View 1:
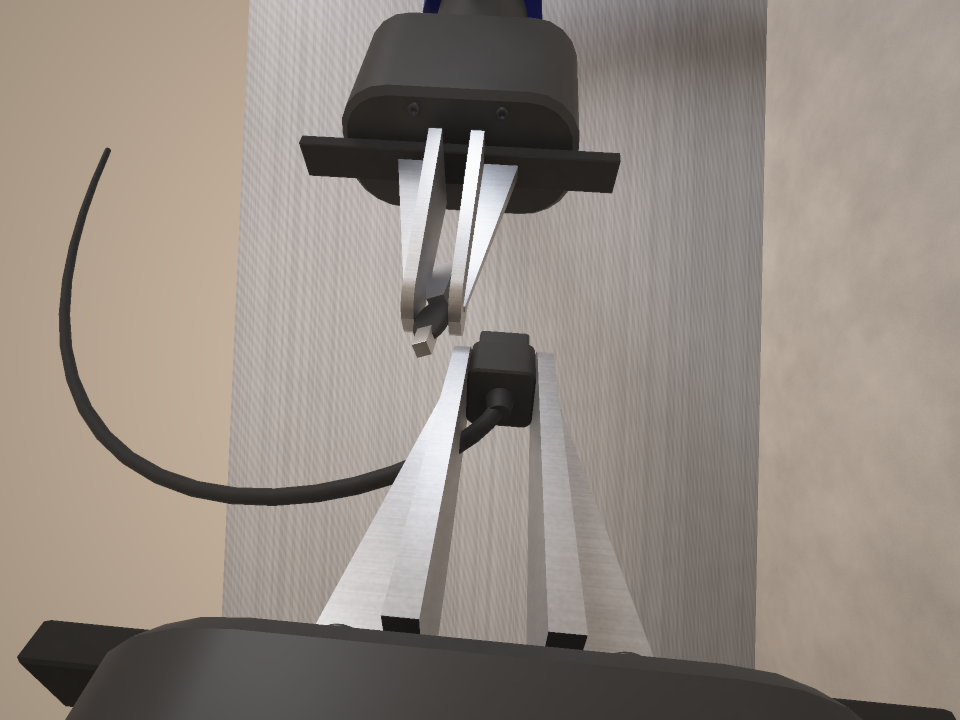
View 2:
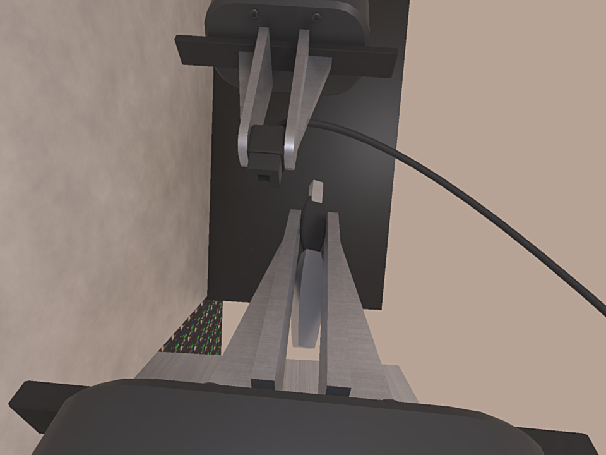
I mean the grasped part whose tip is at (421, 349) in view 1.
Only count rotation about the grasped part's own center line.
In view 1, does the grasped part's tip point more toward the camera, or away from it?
toward
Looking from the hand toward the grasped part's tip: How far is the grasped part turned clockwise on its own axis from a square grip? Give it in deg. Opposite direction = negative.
20
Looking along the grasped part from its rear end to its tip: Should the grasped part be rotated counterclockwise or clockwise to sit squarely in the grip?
counterclockwise
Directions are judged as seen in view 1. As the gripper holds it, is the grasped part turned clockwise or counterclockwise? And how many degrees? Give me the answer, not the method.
counterclockwise, 20°
